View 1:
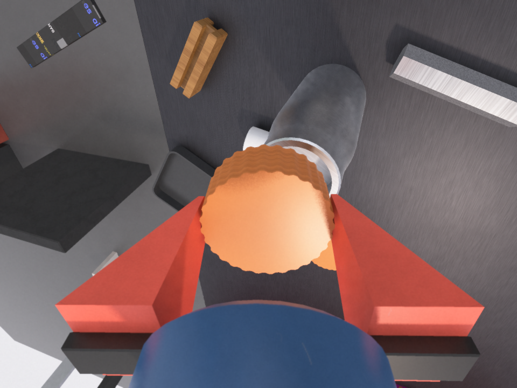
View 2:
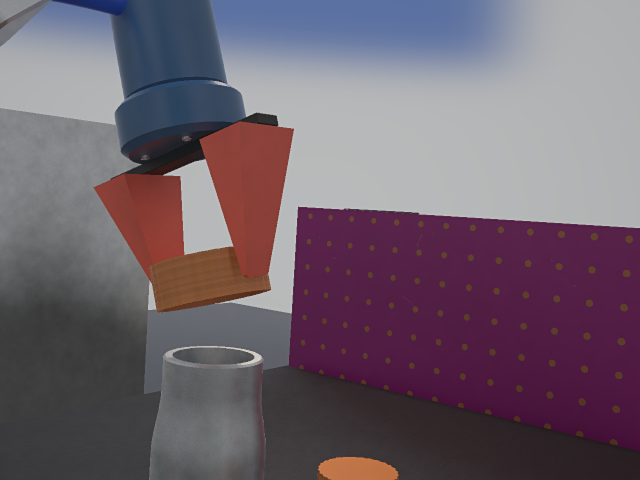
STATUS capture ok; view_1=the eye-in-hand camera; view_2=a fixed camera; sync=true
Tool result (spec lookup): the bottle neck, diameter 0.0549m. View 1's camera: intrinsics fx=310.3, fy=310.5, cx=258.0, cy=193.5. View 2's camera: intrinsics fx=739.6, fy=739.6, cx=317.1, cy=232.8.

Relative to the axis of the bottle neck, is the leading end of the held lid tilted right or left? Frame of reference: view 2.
right
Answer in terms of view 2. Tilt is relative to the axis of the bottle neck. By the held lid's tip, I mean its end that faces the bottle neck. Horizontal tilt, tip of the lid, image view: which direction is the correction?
Left
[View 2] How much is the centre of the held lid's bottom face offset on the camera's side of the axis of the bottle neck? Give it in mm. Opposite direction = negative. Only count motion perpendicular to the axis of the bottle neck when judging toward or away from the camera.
10.2
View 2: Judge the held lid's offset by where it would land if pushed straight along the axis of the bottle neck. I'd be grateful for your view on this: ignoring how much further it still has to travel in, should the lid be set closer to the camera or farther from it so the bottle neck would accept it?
farther
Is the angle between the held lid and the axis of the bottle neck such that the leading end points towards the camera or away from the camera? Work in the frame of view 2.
towards
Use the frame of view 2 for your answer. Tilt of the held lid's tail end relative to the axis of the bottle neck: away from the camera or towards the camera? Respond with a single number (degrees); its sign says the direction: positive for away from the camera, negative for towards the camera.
11
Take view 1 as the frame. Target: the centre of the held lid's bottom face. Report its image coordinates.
[267, 198]
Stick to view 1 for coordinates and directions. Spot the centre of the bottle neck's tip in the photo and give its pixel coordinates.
[294, 179]
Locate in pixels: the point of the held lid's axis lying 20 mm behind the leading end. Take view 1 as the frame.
[266, 223]
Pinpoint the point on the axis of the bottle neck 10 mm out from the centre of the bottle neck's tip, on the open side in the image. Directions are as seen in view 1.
[290, 188]
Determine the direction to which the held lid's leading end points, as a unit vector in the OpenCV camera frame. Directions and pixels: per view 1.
[0.04, -0.57, 0.82]
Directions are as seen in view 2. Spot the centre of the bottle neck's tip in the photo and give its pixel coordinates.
[213, 355]
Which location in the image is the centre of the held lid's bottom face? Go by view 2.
[214, 300]
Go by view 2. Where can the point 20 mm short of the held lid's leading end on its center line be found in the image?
[208, 264]
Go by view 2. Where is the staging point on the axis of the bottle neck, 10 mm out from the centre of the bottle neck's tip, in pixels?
[214, 337]
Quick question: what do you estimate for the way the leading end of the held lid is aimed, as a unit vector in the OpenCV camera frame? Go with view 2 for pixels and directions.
[0.20, 0.97, -0.12]
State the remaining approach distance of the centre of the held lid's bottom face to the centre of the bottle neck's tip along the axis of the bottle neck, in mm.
31.6 mm
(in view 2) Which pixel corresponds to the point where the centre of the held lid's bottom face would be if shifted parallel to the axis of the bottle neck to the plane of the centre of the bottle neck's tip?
[211, 359]
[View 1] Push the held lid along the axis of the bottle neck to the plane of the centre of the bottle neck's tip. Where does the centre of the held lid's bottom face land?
[284, 167]
